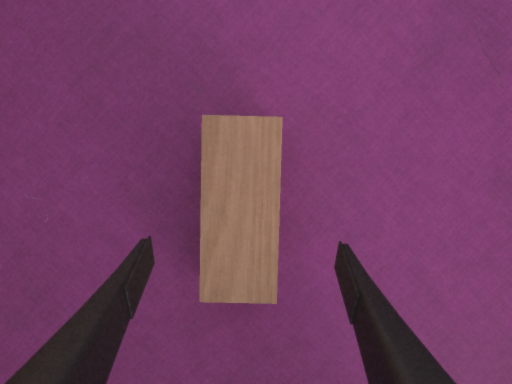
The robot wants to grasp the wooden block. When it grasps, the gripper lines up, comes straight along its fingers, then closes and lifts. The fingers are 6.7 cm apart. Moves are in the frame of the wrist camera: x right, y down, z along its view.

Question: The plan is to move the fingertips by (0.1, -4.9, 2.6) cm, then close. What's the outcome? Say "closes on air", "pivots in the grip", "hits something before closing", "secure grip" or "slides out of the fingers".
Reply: secure grip

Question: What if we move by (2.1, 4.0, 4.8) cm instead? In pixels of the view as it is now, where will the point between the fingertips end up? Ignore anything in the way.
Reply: (288, 314)

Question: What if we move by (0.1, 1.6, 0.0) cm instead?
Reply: (247, 296)

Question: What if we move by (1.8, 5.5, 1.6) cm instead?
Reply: (289, 379)

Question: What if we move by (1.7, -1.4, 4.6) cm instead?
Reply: (282, 208)

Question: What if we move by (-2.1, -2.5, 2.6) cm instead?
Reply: (198, 184)

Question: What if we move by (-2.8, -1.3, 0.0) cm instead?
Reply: (167, 215)
